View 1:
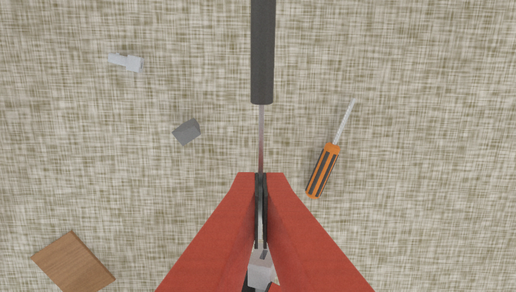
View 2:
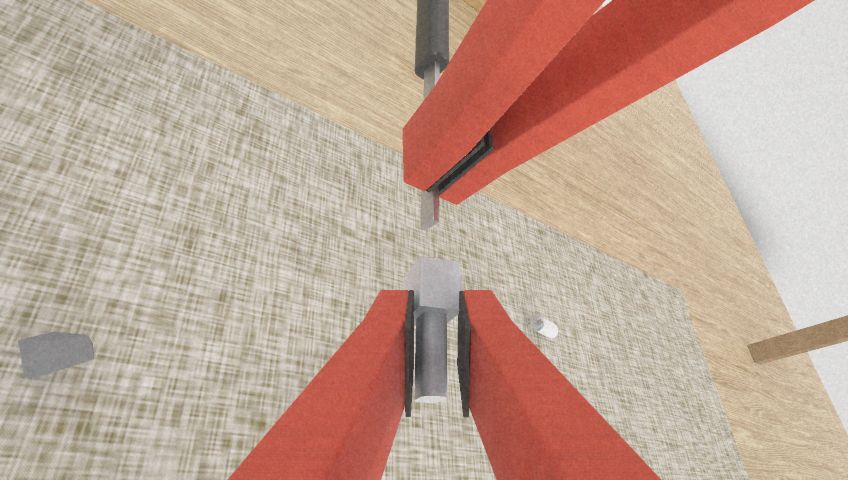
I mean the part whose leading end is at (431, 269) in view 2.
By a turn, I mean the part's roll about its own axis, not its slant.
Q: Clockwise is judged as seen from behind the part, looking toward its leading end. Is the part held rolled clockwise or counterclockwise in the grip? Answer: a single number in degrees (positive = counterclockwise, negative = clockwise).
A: -19
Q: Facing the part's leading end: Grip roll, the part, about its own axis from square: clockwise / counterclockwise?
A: counterclockwise
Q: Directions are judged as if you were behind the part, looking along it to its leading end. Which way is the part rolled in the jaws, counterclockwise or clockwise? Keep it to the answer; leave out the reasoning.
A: clockwise
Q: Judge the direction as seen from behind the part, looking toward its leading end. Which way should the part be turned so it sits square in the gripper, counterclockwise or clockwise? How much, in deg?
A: counterclockwise, 19°
